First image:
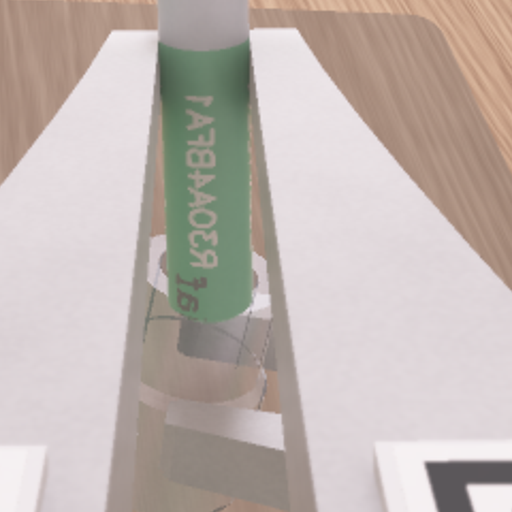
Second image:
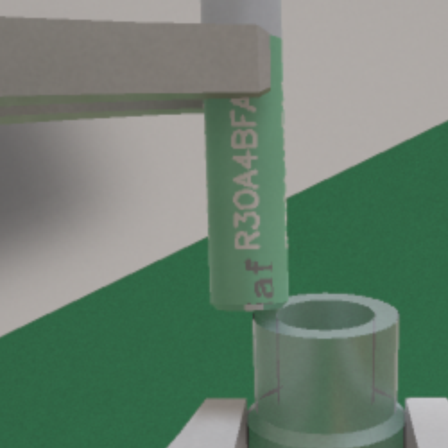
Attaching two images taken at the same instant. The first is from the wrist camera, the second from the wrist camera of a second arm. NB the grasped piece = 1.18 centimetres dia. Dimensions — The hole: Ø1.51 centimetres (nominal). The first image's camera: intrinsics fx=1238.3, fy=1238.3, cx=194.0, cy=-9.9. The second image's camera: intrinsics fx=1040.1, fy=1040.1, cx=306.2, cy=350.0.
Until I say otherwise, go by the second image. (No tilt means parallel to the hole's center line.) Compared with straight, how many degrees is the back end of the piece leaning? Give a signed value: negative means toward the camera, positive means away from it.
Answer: +13°

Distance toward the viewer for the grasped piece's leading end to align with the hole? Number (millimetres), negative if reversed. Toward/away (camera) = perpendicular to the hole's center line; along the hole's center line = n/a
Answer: -0.2

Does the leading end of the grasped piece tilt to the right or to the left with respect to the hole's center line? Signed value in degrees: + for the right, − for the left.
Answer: 1

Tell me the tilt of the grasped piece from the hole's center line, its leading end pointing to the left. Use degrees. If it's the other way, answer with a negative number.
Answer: -1
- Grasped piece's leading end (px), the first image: (210, 303)
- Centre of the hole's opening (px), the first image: (209, 270)
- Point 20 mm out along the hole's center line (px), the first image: (238, 148)
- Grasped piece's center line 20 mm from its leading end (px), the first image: (207, 172)
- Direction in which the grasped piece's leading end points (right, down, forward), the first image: [0.03, 0.96, 0.29]
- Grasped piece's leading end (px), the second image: (249, 308)
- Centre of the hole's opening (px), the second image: (325, 314)
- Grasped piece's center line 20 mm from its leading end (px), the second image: (245, 174)
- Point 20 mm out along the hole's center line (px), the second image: (325, 183)
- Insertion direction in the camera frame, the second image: [0.01, 0.94, 0.34]
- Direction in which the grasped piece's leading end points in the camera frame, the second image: [0.02, 0.99, 0.11]
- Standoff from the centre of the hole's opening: 1.3 mm
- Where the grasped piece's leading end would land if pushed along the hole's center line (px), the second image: (250, 316)
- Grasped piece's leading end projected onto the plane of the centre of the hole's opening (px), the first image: (208, 311)
